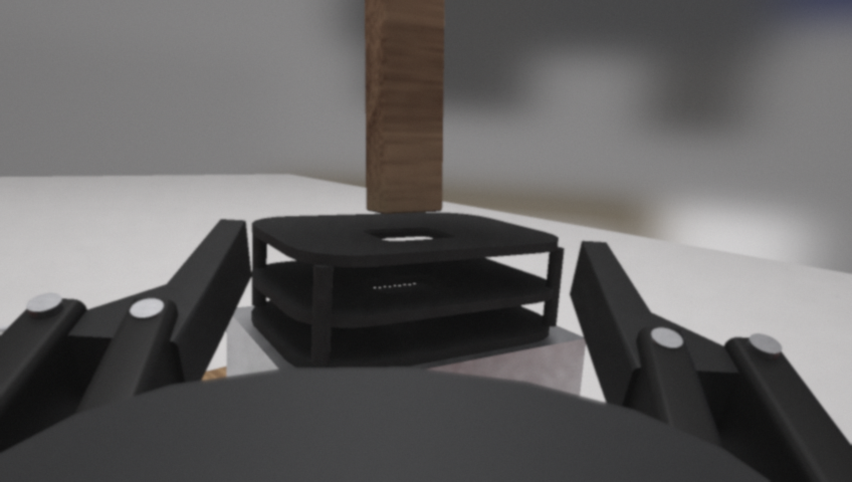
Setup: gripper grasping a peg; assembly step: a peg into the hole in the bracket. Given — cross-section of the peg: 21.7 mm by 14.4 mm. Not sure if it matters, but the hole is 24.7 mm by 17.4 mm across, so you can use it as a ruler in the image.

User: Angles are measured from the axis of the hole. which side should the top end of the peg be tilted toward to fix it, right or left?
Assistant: right
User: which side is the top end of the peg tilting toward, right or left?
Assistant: left
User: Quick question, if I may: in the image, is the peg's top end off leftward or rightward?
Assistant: It is off 2.9° leftward.
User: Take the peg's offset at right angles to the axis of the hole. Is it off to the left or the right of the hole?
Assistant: left
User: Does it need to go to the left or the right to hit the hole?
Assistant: right
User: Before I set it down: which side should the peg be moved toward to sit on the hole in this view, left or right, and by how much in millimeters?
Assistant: Right, 2 millimeters
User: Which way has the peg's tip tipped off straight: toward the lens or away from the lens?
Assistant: Toward the lens, by 2.6°.
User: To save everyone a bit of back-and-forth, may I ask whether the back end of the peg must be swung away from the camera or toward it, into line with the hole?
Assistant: Toward
